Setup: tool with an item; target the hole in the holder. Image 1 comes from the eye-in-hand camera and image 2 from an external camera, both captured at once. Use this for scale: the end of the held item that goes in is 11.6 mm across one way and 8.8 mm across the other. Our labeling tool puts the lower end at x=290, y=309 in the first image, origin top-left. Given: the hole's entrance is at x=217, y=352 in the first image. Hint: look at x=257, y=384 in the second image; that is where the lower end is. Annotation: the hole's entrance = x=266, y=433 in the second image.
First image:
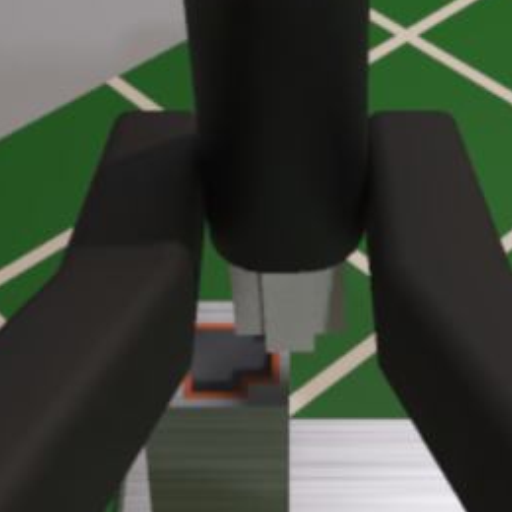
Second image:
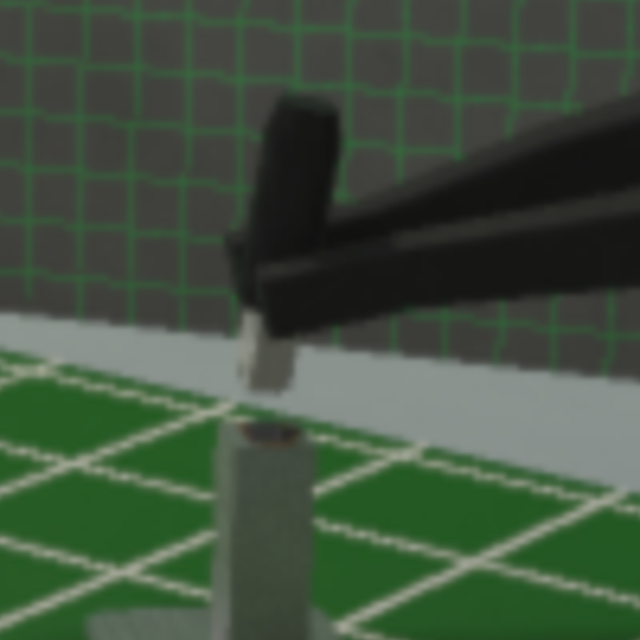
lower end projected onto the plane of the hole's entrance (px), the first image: x=290, y=351
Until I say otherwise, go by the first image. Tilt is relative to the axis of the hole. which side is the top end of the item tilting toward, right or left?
left
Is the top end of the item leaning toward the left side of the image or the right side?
Left side
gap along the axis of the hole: 6.8 mm
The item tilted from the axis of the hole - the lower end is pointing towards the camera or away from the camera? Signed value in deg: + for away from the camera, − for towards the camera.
7.9
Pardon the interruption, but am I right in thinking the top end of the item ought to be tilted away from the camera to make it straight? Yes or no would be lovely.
Yes
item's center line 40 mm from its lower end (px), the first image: x=278, y=44
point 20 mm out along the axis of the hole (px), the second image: x=270, y=326
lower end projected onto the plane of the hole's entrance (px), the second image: x=256, y=420
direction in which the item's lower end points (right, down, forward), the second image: [-0.17, 0.92, 0.35]
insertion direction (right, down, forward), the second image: [-0.03, 0.93, 0.36]
